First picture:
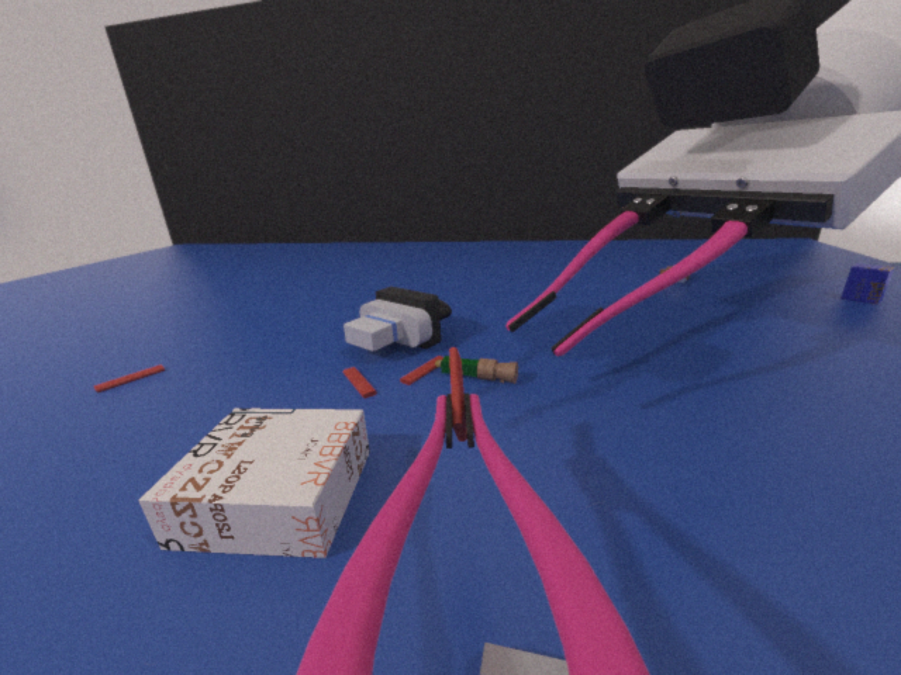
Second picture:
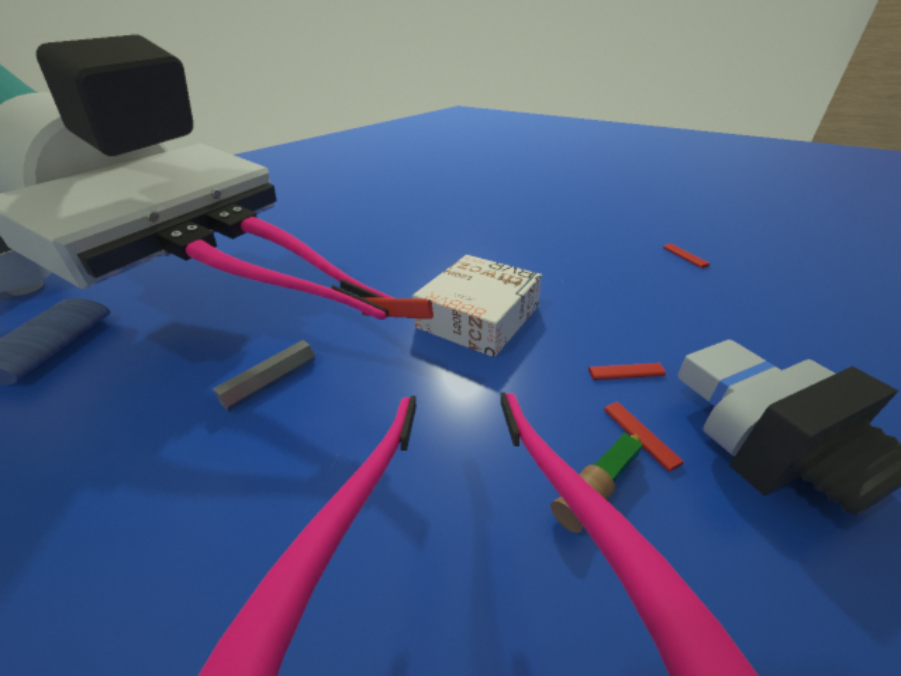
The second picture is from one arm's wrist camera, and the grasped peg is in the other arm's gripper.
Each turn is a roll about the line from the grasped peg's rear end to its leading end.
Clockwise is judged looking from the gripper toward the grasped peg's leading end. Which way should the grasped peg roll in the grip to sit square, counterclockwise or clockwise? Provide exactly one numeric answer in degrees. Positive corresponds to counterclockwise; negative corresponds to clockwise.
-13
